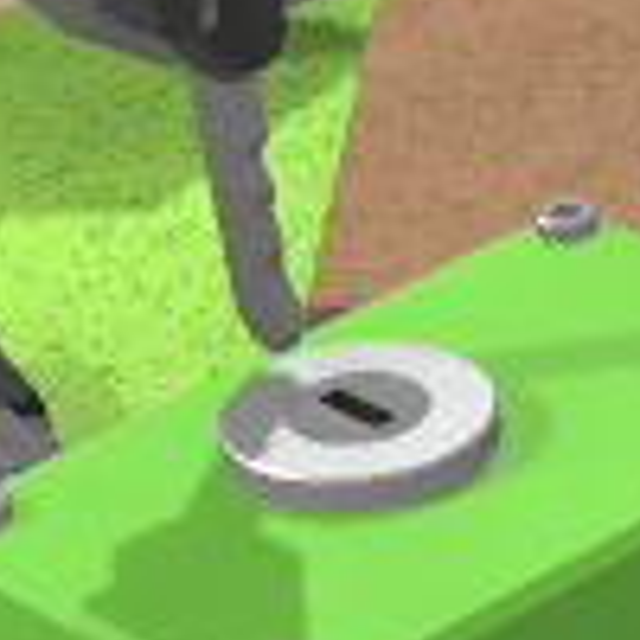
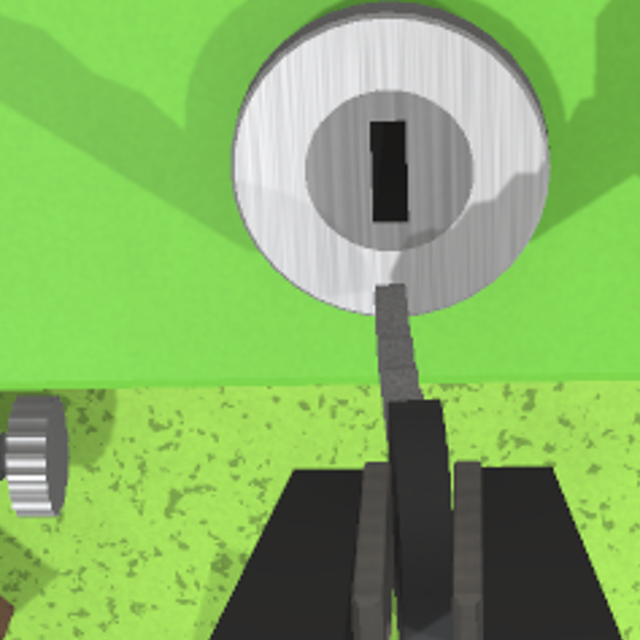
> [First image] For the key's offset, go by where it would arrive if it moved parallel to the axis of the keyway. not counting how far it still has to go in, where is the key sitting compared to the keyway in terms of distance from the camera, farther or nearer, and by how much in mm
farther, 10 mm
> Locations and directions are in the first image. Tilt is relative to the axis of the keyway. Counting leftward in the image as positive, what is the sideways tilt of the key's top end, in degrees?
4°
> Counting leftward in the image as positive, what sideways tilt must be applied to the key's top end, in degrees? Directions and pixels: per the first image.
-4°
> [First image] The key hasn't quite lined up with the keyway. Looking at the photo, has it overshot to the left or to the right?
It has overshot to the left.
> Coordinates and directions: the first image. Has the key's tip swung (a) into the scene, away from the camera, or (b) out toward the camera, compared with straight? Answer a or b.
a
